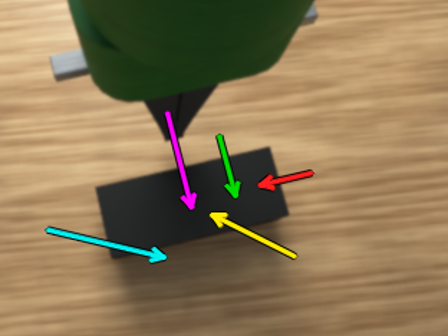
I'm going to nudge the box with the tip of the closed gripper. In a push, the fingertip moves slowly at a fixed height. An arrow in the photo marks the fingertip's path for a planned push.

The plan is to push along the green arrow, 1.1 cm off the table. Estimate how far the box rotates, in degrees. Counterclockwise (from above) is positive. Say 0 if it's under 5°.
-23
